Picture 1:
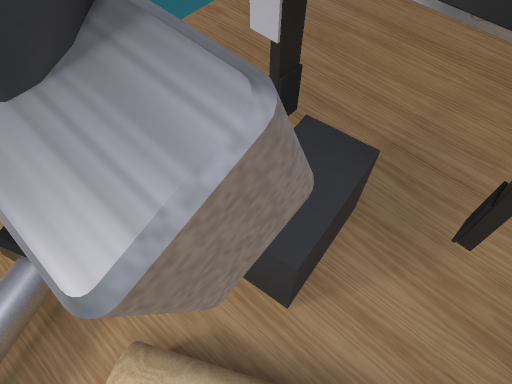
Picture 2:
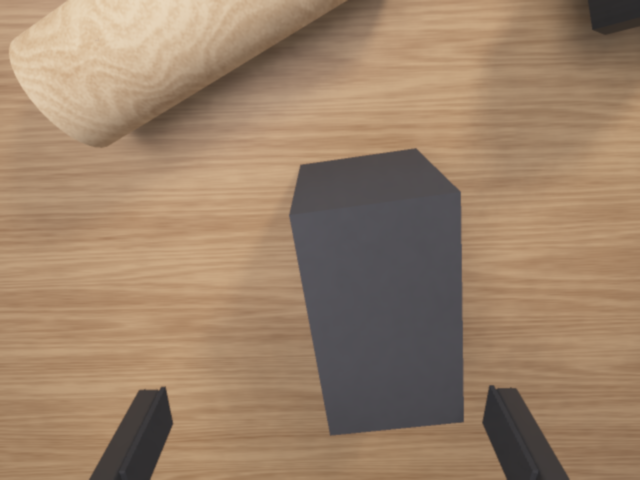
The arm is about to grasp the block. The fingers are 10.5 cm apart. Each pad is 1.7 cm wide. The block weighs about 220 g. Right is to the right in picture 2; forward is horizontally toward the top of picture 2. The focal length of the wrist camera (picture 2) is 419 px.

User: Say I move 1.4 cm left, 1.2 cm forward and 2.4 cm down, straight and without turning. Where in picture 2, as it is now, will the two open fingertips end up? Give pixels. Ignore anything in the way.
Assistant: [150, 333] and [431, 332]

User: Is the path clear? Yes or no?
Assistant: No

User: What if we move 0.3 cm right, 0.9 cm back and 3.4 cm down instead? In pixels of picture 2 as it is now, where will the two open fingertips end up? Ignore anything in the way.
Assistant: [207, 360] and [460, 359]

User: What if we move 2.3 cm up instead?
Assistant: [142, 466] and [513, 465]
